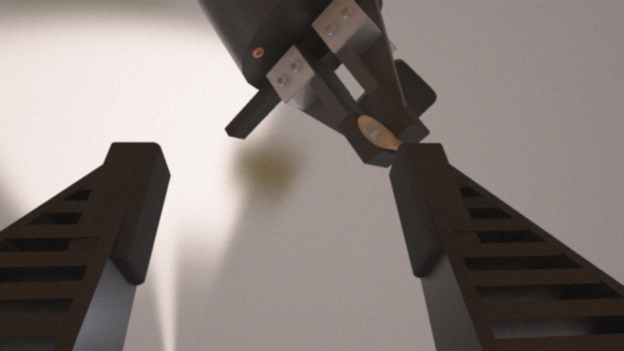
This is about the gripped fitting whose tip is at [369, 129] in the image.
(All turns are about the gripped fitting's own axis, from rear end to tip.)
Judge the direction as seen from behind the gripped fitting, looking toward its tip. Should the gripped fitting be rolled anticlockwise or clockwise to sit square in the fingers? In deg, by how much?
8° anticlockwise
